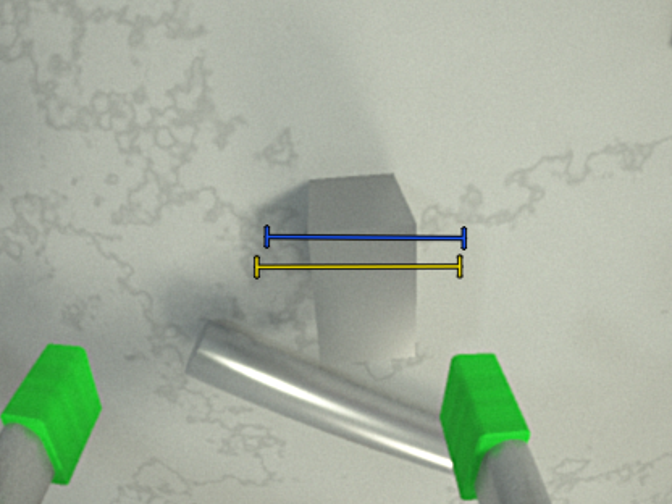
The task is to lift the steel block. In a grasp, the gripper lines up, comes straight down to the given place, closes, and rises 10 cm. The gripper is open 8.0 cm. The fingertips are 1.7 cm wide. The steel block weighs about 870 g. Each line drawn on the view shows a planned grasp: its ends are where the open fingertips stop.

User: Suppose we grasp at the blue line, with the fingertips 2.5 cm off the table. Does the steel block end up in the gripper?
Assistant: Yes
